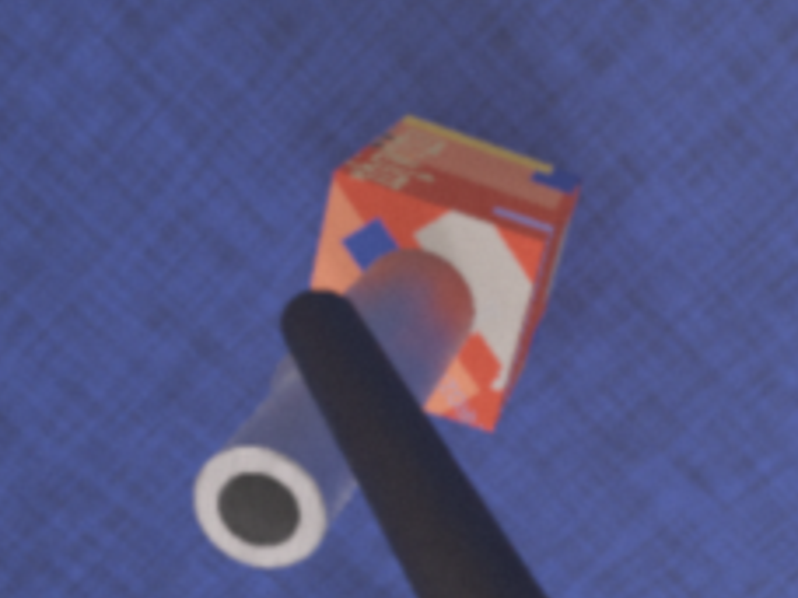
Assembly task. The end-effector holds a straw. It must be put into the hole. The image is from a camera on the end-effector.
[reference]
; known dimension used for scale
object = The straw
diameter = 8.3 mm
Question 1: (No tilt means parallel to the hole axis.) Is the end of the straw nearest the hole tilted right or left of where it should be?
left

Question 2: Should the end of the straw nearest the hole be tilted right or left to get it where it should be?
right

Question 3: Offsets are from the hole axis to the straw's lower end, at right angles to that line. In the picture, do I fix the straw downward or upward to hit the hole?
Fix it downward in the picture.

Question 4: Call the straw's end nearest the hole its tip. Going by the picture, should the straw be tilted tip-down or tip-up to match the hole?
tip-down

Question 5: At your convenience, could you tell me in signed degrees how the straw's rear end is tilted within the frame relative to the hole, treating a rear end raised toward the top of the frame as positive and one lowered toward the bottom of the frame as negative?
-3°

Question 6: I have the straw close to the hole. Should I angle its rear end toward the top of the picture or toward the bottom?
Top

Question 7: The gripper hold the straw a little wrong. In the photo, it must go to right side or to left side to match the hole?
Left side
